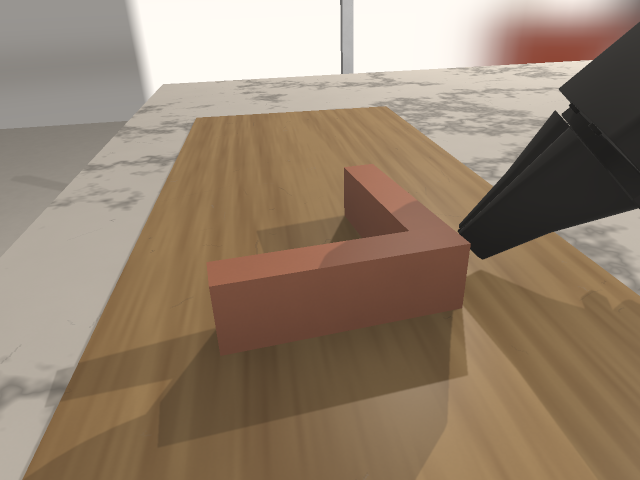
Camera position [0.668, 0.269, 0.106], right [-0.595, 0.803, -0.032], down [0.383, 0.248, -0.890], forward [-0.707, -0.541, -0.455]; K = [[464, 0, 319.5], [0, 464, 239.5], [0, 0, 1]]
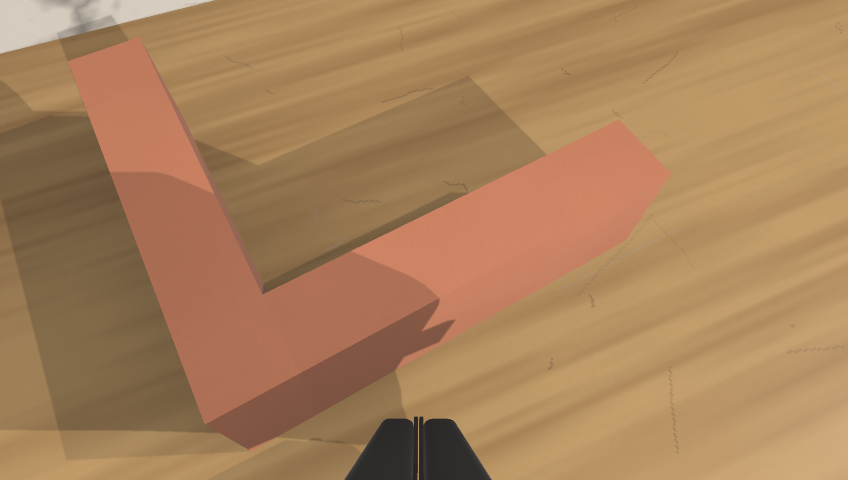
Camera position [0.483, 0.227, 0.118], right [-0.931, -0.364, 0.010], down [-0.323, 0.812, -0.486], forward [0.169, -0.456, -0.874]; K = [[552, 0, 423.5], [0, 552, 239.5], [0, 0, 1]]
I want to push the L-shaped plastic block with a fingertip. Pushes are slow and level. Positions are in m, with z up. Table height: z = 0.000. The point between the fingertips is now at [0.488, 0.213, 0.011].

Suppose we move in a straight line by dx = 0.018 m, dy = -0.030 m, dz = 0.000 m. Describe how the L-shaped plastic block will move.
It slides, and turns counterclockwise by about 10° (seen from above).
